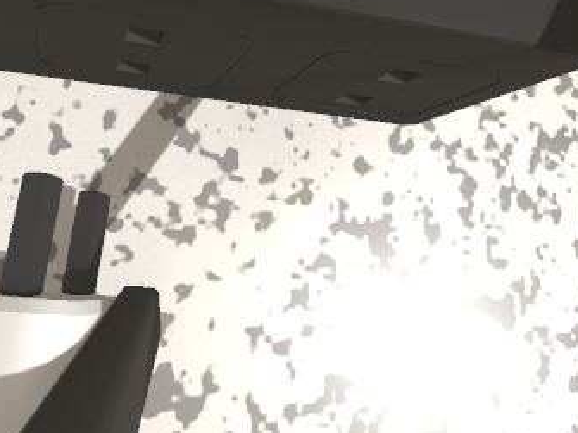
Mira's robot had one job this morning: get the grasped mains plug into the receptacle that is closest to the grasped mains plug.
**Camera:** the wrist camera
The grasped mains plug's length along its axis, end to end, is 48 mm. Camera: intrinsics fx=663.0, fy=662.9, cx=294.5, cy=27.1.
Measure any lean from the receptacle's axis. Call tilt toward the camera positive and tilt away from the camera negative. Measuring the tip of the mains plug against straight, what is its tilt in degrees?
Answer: -2°
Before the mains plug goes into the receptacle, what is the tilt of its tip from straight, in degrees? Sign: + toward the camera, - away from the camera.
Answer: -2°
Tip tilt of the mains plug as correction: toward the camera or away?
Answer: As correction, the tip should be tilted 2° toward the camera.
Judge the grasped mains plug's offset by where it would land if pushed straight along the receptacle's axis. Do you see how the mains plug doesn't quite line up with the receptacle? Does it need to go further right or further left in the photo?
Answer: It needs to go further right.
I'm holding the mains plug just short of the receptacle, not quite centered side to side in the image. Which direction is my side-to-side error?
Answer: Leftward.
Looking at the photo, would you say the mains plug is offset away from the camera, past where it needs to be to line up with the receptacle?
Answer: Yes
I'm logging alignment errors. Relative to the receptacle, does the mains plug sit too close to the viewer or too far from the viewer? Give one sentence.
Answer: It sits too far from the viewer.
